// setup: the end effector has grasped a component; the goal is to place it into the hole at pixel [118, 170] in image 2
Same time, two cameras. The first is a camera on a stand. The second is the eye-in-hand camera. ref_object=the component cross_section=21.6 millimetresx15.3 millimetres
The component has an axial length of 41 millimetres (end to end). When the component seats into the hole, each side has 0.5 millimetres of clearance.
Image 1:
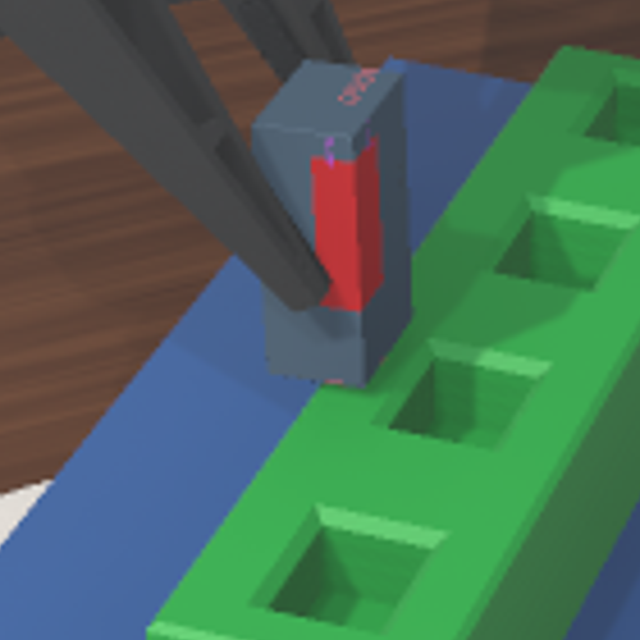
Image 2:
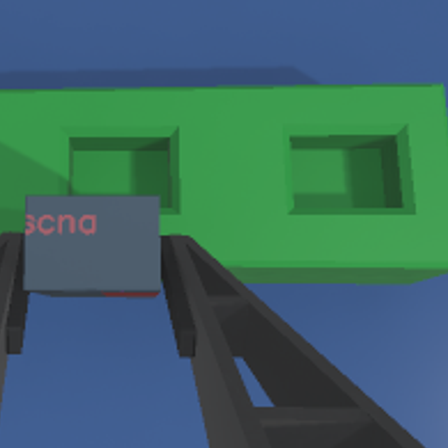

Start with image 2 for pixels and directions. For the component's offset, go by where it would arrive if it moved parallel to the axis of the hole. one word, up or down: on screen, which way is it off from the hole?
down
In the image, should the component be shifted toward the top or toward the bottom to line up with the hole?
Toward the top
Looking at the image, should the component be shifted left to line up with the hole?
No
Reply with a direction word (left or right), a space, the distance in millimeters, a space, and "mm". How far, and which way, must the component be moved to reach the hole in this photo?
right 4 mm
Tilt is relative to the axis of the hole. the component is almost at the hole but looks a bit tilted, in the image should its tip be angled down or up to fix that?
its tip should be angled down.
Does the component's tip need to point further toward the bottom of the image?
Yes
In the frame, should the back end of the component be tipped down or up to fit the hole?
up
